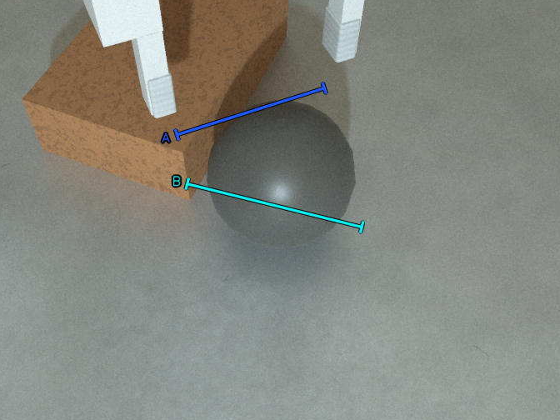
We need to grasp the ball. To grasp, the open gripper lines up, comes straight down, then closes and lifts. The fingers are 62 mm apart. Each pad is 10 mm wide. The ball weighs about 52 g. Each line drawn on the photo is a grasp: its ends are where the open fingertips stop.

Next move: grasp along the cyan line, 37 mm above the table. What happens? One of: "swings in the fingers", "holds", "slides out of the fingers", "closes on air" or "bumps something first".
slides out of the fingers
